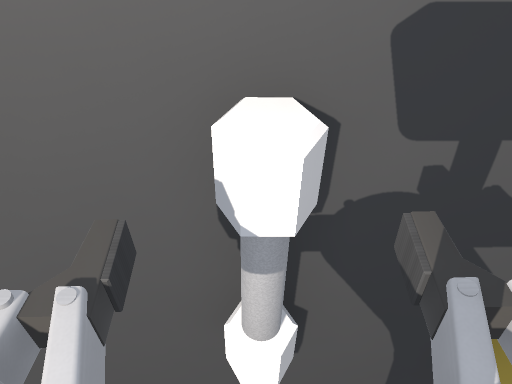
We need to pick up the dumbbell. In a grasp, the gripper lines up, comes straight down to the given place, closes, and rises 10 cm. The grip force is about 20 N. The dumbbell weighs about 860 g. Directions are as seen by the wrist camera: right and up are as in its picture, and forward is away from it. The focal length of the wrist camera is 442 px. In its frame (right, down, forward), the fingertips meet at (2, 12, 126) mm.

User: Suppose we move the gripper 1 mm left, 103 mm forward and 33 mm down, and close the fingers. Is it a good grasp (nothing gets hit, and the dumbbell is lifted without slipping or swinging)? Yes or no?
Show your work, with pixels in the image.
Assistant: Open fingertips: (184, 280) and (331, 276)
Their height above the table: 26 mm
Way in: clear.
The fingers overlap it by 6 mm from their tips.
They meet a corner or a slope.
That's too steep for friction to hold.
Answer: No

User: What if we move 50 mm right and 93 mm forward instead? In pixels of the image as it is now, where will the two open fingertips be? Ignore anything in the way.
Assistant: (285, 217) and (439, 213)

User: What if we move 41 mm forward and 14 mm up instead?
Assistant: (162, 188) and (362, 183)

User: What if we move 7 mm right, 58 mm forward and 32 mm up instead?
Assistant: (187, 145) and (369, 140)

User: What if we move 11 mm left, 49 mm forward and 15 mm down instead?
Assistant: (140, 262) and (331, 257)

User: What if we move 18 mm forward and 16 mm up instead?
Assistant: (147, 183) and (379, 177)

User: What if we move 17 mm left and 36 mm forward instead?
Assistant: (113, 226) and (319, 221)

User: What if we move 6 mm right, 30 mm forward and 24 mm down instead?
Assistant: (172, 295) and (387, 290)
